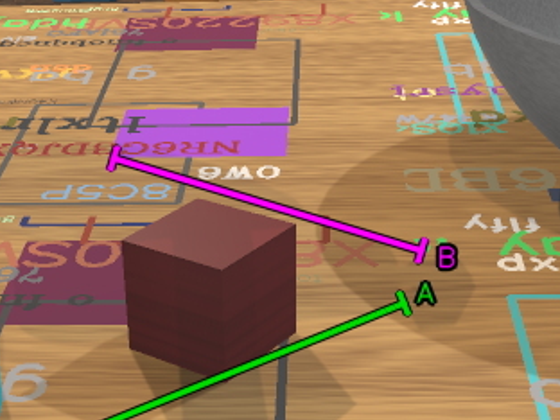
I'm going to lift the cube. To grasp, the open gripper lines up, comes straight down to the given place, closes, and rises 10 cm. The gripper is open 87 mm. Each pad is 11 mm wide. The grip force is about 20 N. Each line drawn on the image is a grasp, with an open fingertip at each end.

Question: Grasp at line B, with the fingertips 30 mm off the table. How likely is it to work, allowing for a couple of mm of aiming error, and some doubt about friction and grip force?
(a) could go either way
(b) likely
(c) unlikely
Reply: c
